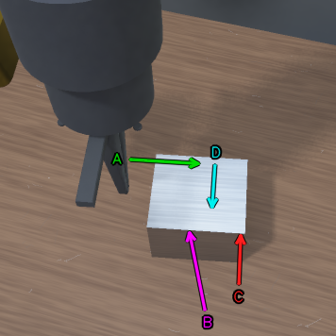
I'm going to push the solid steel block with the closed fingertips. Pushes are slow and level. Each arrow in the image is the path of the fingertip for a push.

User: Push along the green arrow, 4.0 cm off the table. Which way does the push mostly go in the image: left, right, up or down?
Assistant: right

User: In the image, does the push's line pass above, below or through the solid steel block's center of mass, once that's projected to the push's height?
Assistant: Above it

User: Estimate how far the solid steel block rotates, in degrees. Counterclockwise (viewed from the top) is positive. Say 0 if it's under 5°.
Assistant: -30
